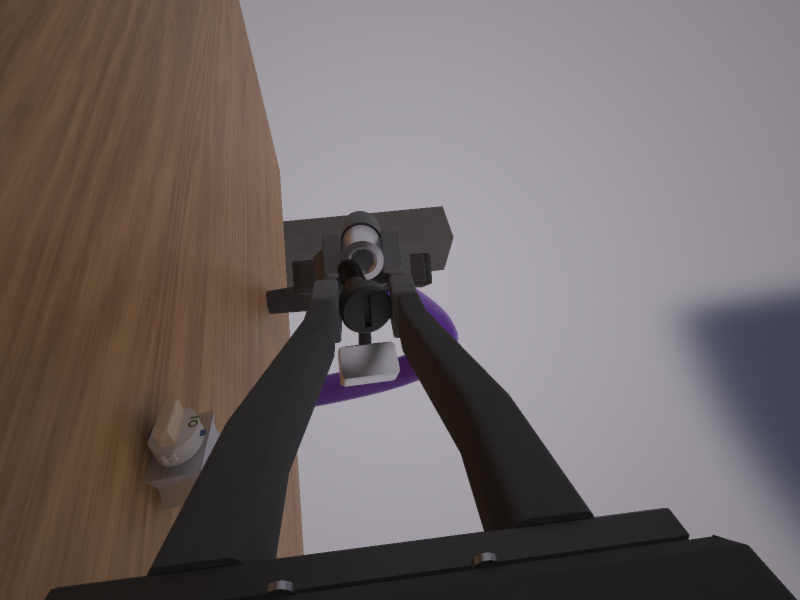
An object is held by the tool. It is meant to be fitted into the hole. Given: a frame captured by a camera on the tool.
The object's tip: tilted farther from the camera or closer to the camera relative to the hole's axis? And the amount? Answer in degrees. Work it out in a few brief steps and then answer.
Tip at [348, 269]
50 mm back along its center line: [367, 311]
If it were straight, that would be at [347, 314]
The difference has a component of 2.0 px closer to the camera
At about 2.06 px/mm, that's 2.0 / 2.06 = 1.0 mm
Its tail end leans asin(1.0 / 50) = 1° that way, so its tip points farther from the camera
Answer: 1 degree farther
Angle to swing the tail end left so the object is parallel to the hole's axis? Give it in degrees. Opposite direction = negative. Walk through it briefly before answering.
Tip at [348, 269]
50 mm back along its center line: [367, 311]
If it were straight, that would be at [347, 314]
The difference has a component of 20.0 px right
At about 2.37 px/mm, that's 20.0 / 2.37 = 8.4 mm
Its tail end leans asin(8.4 / 50) = 10° that way, so its tip points left
Answer: 10
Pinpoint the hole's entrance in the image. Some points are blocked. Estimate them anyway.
[362, 261]
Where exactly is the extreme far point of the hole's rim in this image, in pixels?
[362, 271]
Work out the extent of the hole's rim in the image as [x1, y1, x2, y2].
[350, 250, 374, 271]
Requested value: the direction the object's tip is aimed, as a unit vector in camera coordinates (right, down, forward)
[-0.28, -0.43, 0.86]
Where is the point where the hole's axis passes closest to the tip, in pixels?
[363, 266]
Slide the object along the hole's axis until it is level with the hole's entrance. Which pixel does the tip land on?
[348, 263]
